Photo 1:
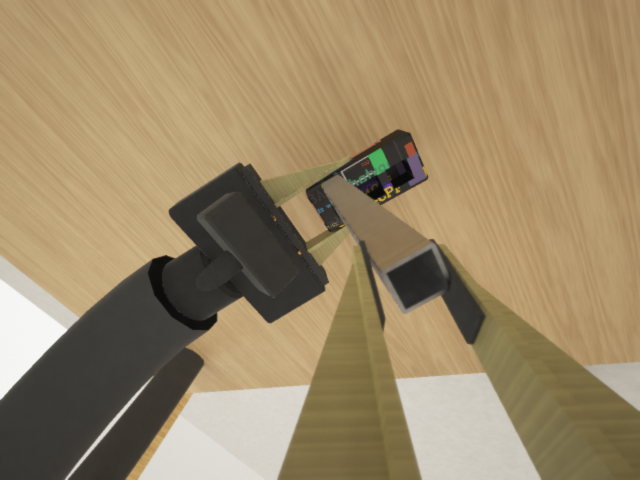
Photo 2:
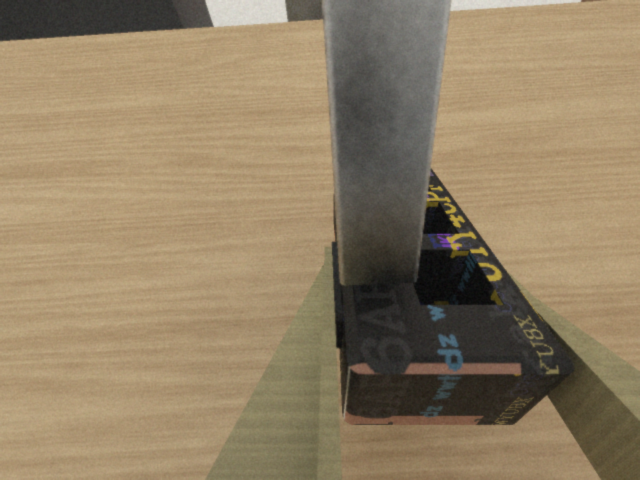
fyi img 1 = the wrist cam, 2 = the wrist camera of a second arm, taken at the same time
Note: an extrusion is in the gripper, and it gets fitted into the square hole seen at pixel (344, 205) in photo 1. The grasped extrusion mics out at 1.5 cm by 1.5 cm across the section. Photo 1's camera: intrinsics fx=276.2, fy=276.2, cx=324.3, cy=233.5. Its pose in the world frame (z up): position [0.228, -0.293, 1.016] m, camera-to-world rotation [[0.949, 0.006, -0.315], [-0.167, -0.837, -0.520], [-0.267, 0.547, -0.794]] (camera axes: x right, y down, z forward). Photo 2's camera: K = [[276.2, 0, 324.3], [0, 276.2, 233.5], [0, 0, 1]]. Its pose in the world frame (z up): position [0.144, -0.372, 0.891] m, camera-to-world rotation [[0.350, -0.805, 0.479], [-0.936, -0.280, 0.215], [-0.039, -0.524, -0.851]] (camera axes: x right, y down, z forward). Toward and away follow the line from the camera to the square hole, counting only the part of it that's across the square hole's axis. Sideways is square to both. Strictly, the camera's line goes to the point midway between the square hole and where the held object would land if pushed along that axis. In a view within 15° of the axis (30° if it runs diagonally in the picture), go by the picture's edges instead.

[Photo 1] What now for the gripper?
Swing the extrusion's back end 5° left and 5° away from the camera, pivoting on its leading end. Shift the extrusion 3 mm right and 17 mm away from the camera. Then push it straight in.
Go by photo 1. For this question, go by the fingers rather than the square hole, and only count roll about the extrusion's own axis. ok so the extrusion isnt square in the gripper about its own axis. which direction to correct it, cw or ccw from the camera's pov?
cw
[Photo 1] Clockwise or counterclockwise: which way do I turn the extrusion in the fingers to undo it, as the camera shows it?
clockwise
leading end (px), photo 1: (334, 188)
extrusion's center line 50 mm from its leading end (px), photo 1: (347, 203)
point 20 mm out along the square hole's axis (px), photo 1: (347, 215)
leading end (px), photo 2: (374, 260)
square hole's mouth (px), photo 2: (447, 274)
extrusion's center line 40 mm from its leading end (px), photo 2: (378, 34)
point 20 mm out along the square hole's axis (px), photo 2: (477, 196)
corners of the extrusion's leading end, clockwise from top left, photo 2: (339, 243), (402, 240), (418, 282), (340, 285)
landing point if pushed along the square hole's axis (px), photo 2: (372, 273)
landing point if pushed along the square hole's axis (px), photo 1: (333, 186)
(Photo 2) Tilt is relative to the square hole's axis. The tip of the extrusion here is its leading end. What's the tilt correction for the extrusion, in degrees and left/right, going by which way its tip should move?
7° left
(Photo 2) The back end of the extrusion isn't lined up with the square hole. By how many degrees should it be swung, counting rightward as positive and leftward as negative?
+7°
